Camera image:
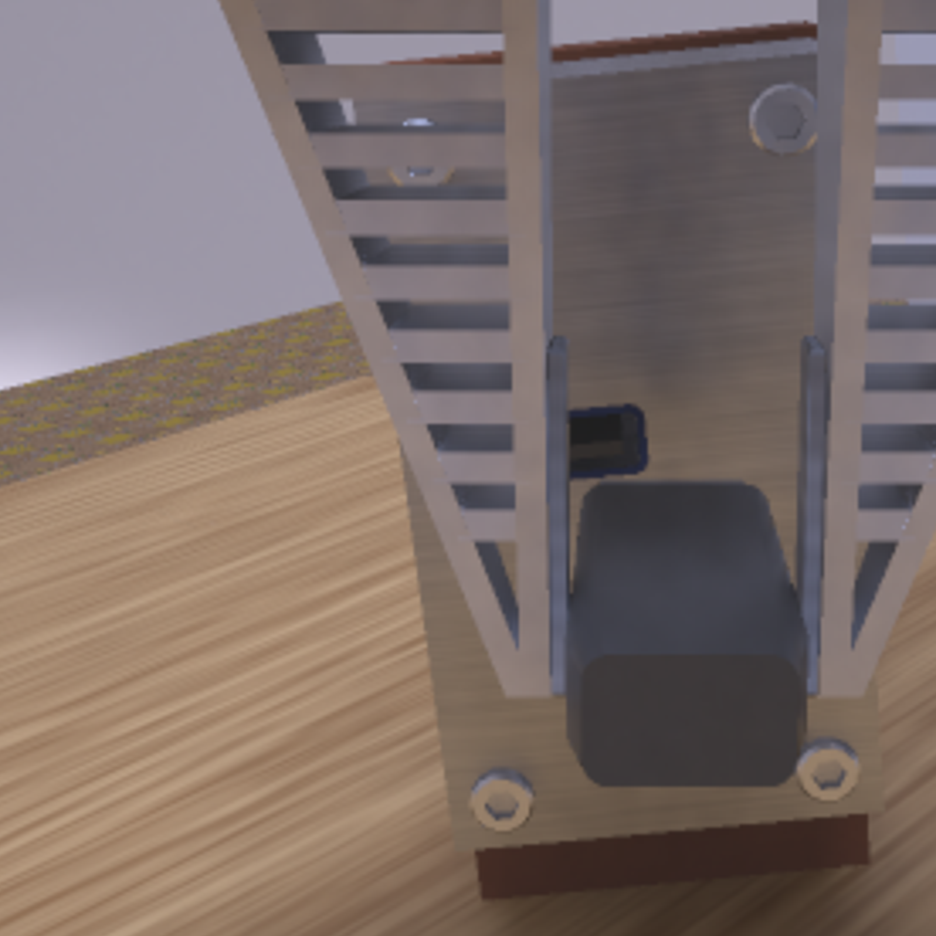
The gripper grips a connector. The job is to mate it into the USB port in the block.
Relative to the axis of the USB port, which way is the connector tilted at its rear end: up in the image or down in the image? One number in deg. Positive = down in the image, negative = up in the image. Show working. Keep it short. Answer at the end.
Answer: Tip at (671, 505)
50 mm back along its center line: (688, 706)
If it were straight, that would be at (704, 747)
The difference has a component of 40.7 px up in the image
At about 16.12 px/mm, that's 40.7 / 16.12 = 2.5 mm
Its rear end leans asin(2.5 / 50) = 3° that way, so its tip points down in the image
Final answer: -3
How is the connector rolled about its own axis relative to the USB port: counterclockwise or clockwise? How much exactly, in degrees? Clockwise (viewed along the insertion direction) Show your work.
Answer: Across its tip, its midline runs from (598, 505) to (743, 505)
Matched to the USB port, that would run from (599, 511) to (743, 498)
So it's rolled about 5° clockwise
Final answer: clockwise, 5°
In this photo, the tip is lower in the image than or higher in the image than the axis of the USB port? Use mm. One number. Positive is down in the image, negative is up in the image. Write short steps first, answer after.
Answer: Tip at (671, 505), USB port at (571, 445)
Gap along the axis ≈ 22.6 mm
Pushed straight in, it lands at (662, 438)
Its miss has a component of 6.3 px up in the image
Scale that way ≈ 10.31 px/mm
Offset = 6.3 / 10.31 = 0.6 mm
Final answer: -0.6
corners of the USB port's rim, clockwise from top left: (500, 424), (635, 411), (641, 465), (507, 478)
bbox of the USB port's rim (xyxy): [500, 411, 641, 478]
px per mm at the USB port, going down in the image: 10.3
